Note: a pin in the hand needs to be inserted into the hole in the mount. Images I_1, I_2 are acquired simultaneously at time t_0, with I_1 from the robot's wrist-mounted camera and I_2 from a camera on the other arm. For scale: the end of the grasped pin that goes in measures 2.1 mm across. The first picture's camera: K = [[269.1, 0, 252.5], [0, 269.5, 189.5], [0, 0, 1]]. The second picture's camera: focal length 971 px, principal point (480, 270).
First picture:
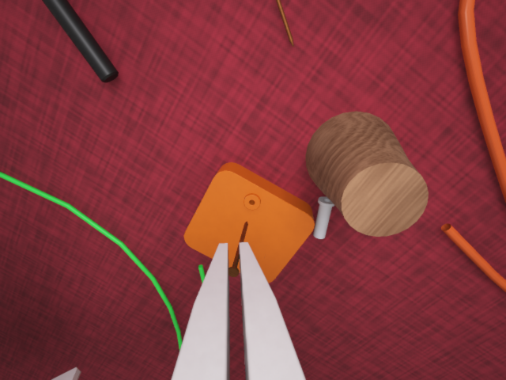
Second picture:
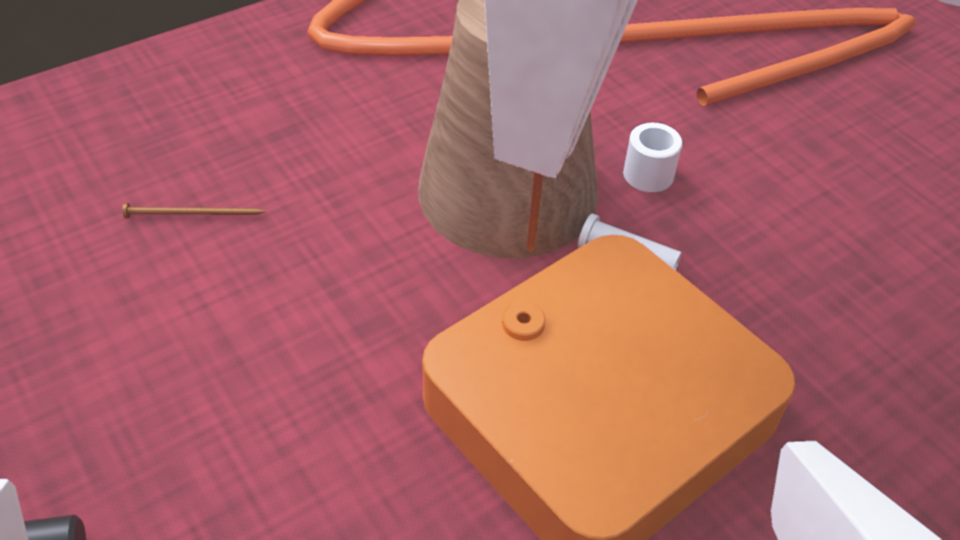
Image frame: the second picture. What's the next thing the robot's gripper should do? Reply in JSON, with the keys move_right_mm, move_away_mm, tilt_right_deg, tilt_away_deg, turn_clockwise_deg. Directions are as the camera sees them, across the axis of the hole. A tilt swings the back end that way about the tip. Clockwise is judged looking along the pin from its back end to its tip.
{"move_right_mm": 0.2, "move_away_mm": -0.2, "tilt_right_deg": 0, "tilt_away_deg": 0, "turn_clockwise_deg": 0}

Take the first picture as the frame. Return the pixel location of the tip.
(247, 221)

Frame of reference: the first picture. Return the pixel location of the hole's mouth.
(251, 202)

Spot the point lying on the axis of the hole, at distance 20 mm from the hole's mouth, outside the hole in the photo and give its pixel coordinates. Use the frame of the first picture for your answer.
(247, 218)

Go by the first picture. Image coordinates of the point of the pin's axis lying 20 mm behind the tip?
(241, 242)

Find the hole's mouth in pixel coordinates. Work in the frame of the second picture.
(524, 317)

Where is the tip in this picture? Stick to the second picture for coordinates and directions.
(530, 253)

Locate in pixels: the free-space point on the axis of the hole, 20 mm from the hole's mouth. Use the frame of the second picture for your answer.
(529, 263)

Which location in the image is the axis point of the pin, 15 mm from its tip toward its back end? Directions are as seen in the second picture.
(535, 206)

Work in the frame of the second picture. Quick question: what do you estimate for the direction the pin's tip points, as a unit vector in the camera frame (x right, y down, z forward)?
[-0.03, 0.66, 0.75]

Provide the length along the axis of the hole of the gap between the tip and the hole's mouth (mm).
23.2 mm

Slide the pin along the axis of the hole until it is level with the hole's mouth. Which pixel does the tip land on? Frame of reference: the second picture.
(523, 316)

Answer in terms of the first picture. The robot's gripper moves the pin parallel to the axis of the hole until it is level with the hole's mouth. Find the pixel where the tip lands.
(252, 202)
